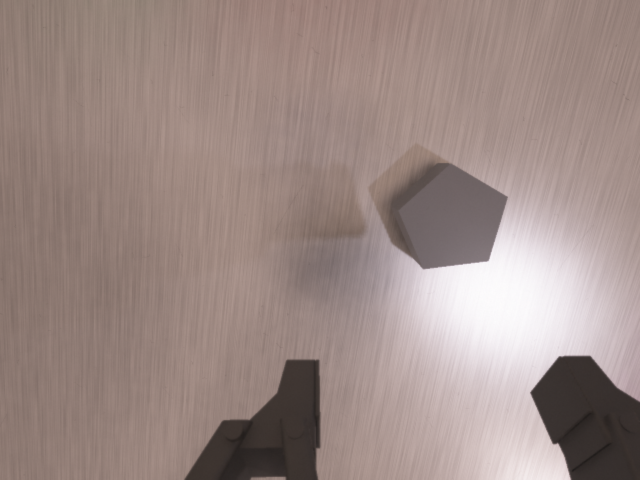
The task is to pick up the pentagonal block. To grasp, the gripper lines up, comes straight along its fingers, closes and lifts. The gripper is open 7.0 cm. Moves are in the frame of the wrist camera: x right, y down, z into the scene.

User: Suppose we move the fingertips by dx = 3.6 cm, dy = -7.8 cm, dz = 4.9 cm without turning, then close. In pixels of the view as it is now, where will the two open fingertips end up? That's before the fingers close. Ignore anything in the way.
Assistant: [401, 160] and [559, 158]

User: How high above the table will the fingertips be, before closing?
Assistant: 3.6 cm

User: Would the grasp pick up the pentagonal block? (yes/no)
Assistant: no
